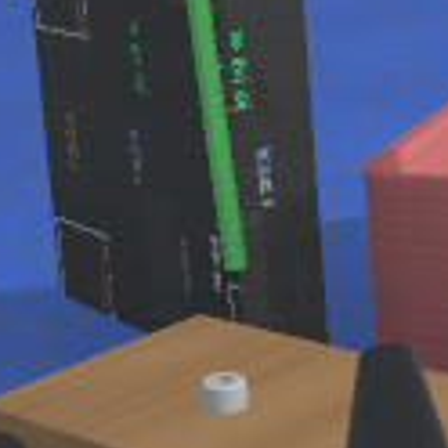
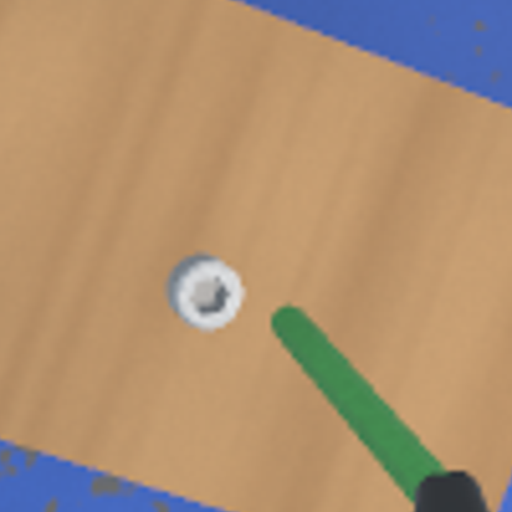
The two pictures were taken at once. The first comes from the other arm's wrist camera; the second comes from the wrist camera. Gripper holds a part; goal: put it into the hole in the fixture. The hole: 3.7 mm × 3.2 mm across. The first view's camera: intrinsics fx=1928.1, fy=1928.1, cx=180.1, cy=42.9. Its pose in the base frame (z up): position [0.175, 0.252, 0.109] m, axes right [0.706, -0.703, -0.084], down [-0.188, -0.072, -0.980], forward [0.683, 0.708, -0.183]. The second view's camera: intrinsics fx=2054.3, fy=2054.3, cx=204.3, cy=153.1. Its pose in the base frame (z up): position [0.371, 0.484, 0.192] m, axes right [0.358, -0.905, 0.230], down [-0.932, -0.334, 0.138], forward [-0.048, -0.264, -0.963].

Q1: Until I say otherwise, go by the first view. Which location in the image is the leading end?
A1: [236, 267]

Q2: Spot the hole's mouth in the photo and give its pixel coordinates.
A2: [222, 379]

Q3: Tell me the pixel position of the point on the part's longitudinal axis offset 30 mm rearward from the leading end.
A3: [205, 52]

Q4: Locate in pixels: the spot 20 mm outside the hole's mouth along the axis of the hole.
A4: [210, 238]

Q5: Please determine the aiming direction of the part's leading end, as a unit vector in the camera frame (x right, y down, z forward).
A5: [0.14, 0.97, 0.21]

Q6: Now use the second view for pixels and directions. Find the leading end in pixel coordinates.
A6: [287, 320]

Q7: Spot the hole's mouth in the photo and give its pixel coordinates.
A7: [209, 296]

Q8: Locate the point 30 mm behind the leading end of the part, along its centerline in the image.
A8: [388, 438]

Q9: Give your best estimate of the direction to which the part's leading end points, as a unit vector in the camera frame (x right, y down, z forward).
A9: [-0.19, -0.19, 0.96]

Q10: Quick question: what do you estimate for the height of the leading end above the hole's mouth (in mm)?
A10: 15.7 mm

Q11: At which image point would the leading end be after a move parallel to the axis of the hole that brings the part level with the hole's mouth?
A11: [240, 283]

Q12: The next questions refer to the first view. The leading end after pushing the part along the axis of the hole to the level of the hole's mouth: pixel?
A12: [245, 378]

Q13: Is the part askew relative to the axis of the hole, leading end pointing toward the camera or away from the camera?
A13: away

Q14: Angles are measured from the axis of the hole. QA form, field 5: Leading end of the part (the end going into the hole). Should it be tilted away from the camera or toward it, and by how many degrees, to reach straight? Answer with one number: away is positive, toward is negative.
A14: -1.9°

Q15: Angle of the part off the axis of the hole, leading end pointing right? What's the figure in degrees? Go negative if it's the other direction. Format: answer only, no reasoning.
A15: 3.2

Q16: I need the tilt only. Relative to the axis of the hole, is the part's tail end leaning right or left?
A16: left

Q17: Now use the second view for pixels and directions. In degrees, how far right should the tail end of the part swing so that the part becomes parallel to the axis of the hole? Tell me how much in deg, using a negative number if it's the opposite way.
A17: 2.2

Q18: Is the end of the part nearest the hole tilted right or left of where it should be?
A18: right
